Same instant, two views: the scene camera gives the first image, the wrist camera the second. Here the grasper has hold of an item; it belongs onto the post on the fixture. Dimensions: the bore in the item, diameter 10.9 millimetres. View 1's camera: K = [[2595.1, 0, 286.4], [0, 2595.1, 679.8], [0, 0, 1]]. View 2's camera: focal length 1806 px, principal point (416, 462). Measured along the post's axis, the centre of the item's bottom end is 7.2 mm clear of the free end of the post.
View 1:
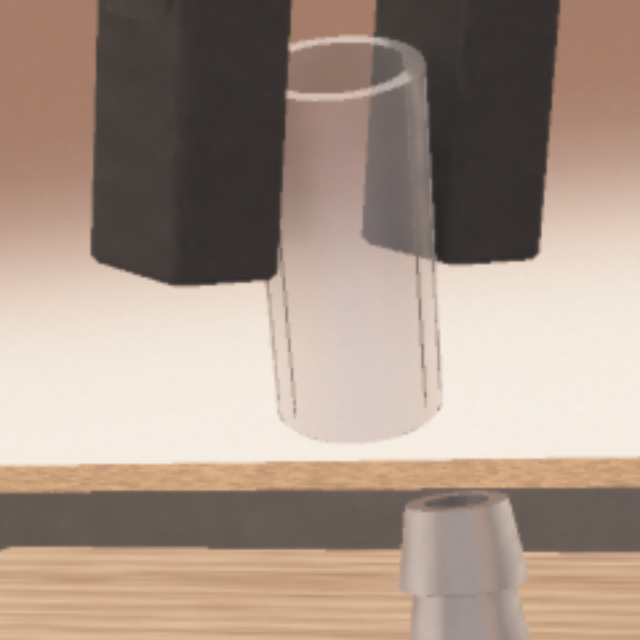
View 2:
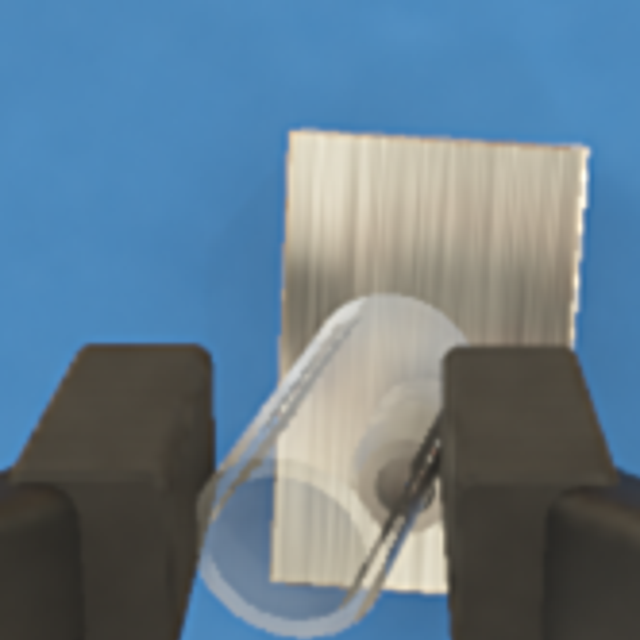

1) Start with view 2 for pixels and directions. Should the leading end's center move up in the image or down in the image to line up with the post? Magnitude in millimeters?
10.8 mm down
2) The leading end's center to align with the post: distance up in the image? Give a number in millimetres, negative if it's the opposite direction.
-10.8
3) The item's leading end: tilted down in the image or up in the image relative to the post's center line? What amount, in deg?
16.0 degrees up
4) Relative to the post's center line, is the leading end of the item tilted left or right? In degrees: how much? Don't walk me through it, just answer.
10.7 degrees right
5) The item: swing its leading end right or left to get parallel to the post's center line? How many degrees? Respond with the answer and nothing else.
10.7 degrees left
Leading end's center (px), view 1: (360, 406)
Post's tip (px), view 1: (456, 501)
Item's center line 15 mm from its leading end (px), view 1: (347, 236)
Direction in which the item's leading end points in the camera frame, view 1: [0.08, 0.83, 0.55]
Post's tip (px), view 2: (405, 487)
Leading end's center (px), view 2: (395, 372)
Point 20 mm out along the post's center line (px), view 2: (388, 542)
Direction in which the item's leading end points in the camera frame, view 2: [0.24, -0.45, 0.86]
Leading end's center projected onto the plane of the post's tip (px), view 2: (401, 360)
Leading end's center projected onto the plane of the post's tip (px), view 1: (368, 492)
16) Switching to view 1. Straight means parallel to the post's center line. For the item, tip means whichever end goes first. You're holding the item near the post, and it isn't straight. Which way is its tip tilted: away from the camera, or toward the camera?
away
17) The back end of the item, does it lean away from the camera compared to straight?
No
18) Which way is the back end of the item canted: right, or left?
It's canted right.
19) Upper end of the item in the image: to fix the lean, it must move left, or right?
left
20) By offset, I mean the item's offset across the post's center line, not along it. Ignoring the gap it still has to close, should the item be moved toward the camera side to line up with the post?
Yes
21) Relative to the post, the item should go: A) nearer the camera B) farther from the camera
A
